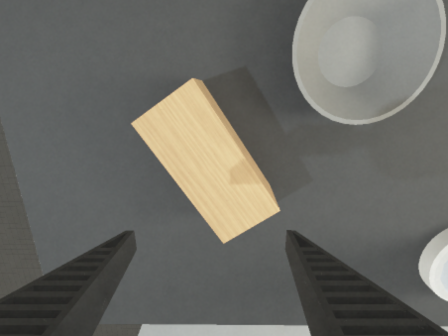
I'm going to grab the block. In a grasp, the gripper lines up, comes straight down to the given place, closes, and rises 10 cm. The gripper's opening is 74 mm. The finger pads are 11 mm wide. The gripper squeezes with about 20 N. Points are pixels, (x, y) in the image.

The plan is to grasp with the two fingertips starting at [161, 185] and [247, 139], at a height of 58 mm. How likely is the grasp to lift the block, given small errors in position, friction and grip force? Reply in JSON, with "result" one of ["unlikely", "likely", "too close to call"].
{"result": "too close to call"}
